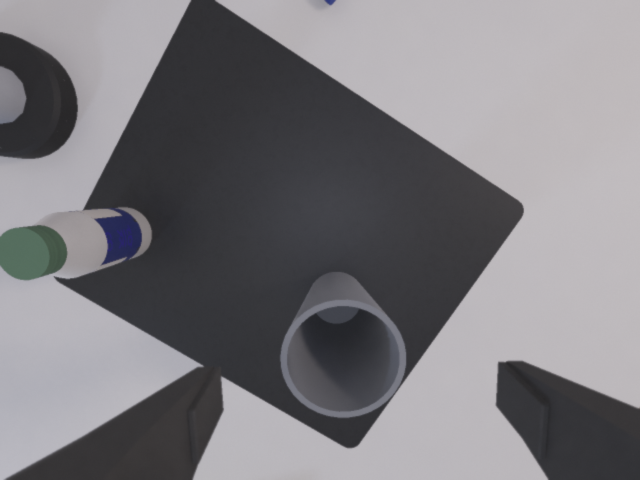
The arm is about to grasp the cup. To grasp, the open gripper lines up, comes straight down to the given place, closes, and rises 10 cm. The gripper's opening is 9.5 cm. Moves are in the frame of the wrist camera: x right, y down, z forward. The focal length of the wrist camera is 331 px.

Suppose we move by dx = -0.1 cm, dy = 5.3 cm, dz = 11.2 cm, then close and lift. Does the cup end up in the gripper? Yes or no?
No

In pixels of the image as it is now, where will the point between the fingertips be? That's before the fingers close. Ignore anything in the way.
(338, 390)

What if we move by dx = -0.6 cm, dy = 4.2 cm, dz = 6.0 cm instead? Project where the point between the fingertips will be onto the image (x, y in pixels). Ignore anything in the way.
(334, 416)

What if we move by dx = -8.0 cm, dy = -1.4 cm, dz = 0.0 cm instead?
(127, 345)

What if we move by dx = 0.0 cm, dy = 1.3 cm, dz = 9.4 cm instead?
(341, 341)

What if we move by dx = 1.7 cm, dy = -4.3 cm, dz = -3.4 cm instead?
(444, 271)
